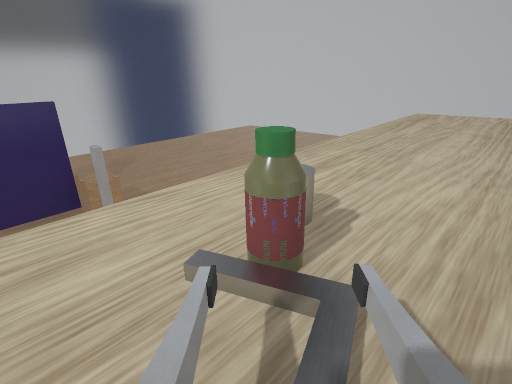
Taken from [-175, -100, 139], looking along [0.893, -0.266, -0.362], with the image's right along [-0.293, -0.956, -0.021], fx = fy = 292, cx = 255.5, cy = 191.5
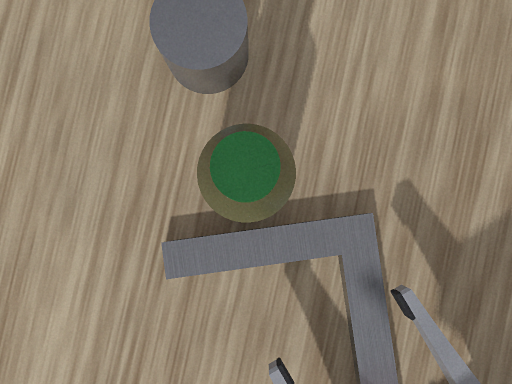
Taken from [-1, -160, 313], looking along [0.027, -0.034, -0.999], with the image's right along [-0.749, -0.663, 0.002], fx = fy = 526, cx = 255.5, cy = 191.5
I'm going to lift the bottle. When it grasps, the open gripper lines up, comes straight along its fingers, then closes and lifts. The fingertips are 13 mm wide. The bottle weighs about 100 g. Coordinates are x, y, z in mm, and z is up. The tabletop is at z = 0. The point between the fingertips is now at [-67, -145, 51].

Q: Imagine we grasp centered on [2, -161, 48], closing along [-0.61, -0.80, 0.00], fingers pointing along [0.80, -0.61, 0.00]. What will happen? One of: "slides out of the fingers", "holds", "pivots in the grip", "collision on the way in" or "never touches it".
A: slides out of the fingers
